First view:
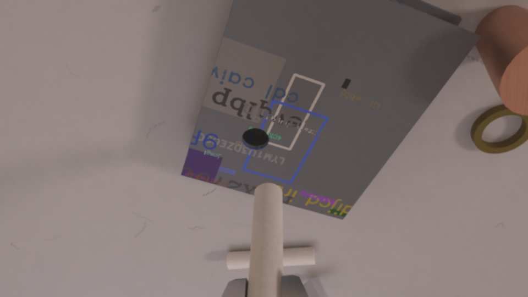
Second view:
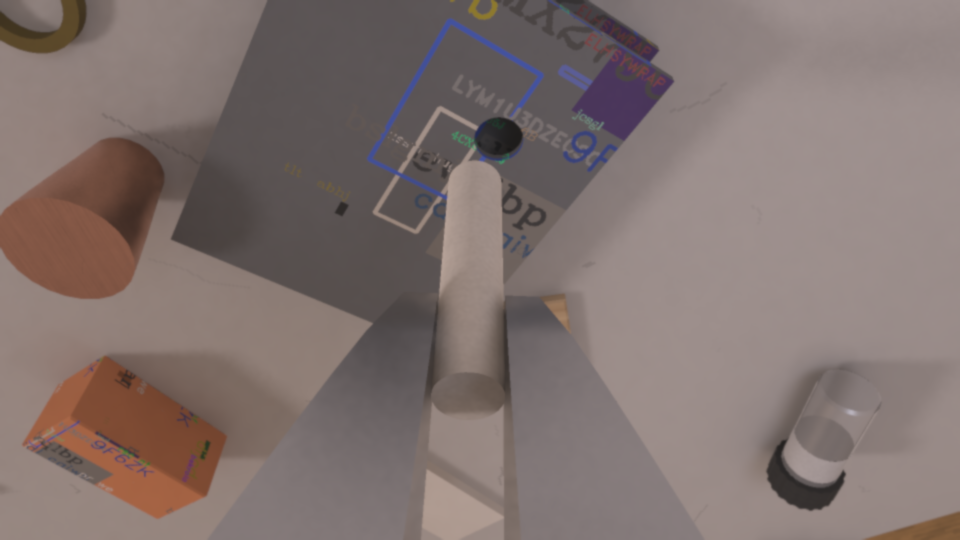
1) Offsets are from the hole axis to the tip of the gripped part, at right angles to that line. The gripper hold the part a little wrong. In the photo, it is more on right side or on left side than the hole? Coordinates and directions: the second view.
Left side

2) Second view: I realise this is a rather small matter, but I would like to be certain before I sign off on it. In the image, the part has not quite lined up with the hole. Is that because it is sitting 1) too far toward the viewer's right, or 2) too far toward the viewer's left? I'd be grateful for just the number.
2

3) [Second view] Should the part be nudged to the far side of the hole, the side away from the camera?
Yes

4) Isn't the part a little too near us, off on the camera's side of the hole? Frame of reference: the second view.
Yes

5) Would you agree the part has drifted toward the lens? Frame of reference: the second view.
Yes
